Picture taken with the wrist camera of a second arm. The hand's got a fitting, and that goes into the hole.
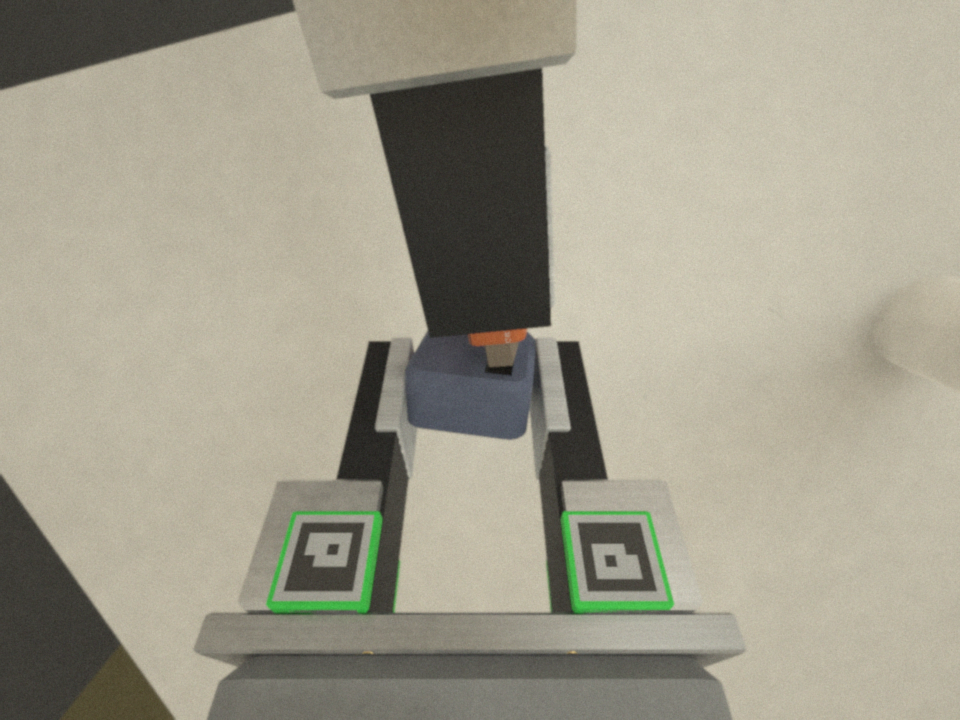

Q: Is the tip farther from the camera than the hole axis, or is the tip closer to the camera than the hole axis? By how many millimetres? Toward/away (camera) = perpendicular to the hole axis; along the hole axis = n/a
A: Closer, 1.6 mm
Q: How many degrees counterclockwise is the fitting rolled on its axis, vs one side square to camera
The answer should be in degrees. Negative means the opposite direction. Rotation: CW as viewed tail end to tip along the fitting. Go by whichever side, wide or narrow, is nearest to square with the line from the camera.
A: -11
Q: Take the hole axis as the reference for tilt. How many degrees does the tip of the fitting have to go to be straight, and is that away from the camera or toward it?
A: 6°, away from the camera
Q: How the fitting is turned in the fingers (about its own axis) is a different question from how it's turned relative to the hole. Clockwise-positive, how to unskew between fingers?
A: -7°
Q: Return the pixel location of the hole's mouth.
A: x=500, y=360
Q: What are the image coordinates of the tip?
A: x=504, y=355
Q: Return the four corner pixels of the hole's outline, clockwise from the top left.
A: x=491, y=346, x=516, y=348, x=511, y=376, x=484, y=372
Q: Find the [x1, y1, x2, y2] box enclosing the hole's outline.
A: [484, 346, 516, 376]
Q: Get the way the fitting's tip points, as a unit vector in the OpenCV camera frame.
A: [0.16, 0.91, 0.39]
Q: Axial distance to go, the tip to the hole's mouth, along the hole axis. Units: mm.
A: 2.4 mm
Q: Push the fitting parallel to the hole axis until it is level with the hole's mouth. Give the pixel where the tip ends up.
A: x=503, y=363
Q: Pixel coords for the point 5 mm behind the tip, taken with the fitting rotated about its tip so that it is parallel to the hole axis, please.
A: x=506, y=337
